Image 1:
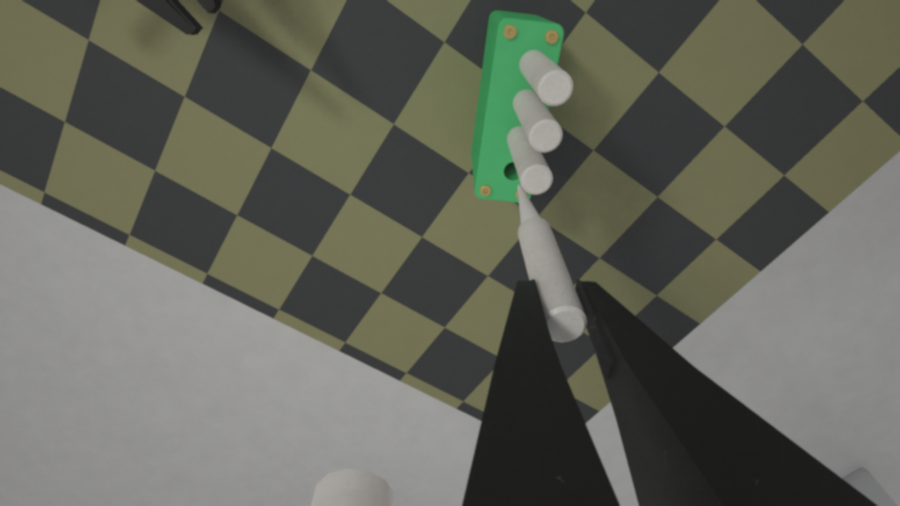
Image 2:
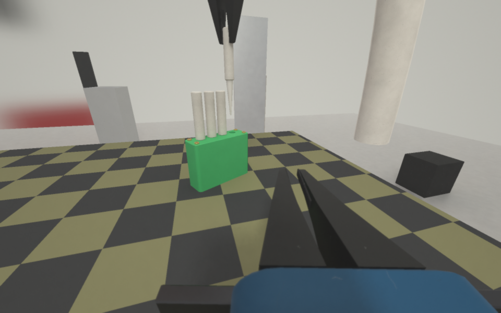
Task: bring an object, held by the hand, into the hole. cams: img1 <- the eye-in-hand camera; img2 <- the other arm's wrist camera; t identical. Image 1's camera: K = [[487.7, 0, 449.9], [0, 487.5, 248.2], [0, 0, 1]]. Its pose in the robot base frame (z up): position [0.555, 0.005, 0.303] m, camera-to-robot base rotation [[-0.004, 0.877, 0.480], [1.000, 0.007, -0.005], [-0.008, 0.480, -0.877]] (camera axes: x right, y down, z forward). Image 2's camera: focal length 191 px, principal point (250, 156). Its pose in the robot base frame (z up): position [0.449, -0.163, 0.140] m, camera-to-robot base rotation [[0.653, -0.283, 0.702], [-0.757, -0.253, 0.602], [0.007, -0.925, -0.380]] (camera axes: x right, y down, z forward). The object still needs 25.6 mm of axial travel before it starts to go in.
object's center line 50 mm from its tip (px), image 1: (535, 235)
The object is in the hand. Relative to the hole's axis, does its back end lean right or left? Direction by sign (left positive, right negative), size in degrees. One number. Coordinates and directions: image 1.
0
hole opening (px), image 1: (513, 171)
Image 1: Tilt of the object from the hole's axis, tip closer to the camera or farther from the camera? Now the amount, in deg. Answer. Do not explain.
0°
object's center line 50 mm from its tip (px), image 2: (229, 76)
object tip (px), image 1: (519, 186)
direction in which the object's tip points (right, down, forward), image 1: [0.01, -0.48, 0.88]
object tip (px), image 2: (230, 115)
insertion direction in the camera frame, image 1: [0.01, -0.48, 0.88]
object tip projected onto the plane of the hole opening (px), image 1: (513, 168)
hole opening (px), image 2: (232, 132)
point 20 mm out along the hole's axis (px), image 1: (517, 185)
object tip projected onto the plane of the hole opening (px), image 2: (231, 132)
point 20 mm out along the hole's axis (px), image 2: (231, 118)
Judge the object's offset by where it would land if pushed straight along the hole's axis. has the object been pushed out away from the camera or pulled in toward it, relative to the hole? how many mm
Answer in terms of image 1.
pulled in toward the camera, 2 mm
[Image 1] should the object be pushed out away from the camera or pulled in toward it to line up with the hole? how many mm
pushed out away from the camera, 2 mm
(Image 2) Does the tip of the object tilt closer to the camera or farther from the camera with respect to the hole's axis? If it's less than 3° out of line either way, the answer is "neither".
neither
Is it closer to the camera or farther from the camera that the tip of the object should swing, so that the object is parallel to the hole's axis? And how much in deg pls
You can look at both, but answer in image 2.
0°
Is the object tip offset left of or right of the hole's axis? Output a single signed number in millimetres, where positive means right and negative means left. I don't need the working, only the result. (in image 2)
-1
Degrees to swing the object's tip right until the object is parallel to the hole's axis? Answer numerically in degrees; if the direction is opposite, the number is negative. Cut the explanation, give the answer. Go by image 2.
0
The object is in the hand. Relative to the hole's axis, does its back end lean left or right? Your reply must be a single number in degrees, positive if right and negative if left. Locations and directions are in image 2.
0
